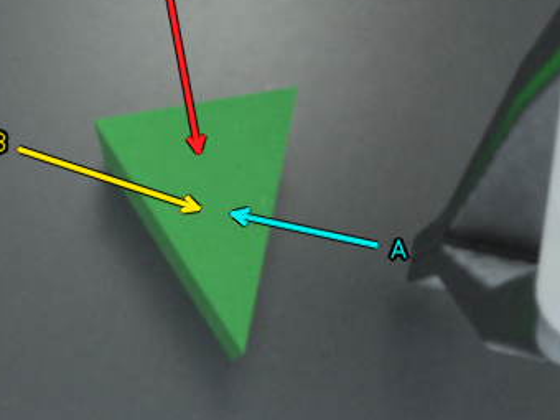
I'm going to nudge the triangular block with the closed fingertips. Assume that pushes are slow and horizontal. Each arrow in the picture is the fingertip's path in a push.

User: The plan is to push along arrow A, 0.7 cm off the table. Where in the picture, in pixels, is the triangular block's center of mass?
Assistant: (208, 200)

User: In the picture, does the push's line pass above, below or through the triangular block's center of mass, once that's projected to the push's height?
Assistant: Through it

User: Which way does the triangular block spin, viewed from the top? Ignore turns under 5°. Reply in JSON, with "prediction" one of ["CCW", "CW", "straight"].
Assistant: {"prediction": "straight"}
